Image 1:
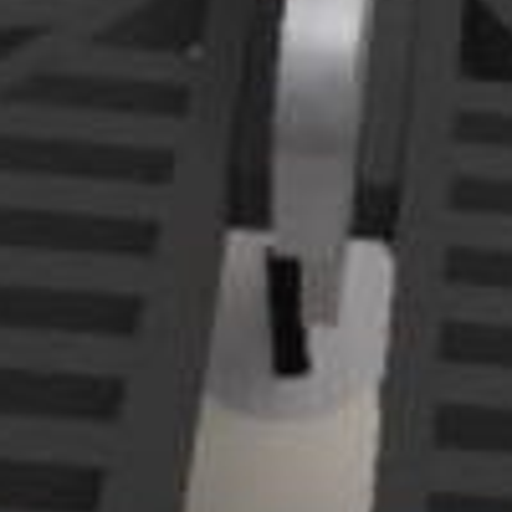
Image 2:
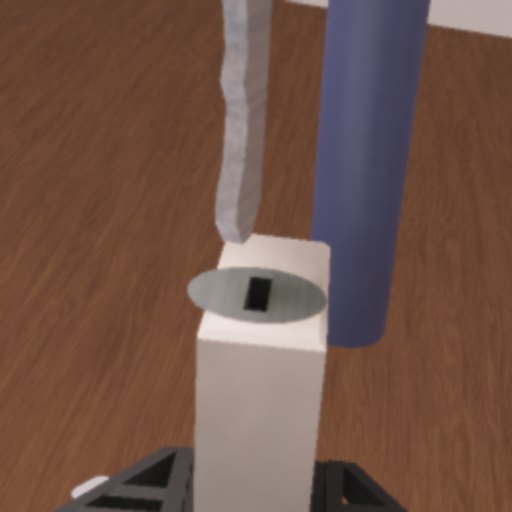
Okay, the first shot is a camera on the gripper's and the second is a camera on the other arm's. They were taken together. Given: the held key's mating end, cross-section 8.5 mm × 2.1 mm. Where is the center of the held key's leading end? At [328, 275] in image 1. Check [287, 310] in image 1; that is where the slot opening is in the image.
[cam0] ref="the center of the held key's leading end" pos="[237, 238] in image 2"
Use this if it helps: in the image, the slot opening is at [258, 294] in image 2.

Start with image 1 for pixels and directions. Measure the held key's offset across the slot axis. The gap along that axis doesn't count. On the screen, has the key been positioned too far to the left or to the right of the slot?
It has been positioned too far to the right.

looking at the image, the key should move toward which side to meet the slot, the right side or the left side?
the left side

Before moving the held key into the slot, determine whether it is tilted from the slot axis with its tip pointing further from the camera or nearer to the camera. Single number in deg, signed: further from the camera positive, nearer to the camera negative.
0

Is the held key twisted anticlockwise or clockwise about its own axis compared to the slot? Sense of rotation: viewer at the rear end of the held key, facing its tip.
Clockwise
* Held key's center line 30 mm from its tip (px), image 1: [335, 63]
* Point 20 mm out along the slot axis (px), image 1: [286, 188]
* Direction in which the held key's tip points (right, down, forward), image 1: [-0.13, 0.45, 0.88]
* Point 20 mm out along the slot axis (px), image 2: [270, 95]
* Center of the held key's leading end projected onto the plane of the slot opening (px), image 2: [234, 291]
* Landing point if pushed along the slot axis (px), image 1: [327, 307]
